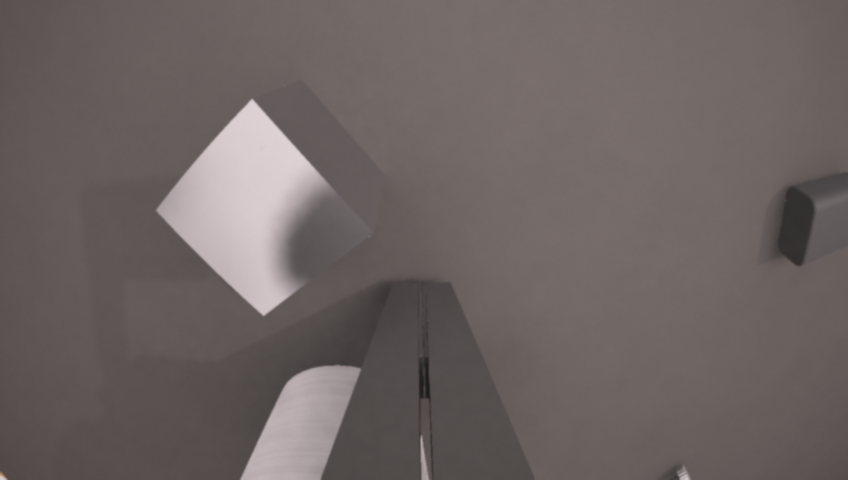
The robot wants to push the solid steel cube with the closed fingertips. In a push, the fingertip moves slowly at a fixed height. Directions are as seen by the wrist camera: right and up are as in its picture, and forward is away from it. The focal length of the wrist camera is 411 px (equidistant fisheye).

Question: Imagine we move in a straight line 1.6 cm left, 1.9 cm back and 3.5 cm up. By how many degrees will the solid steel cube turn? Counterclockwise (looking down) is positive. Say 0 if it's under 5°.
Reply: 27
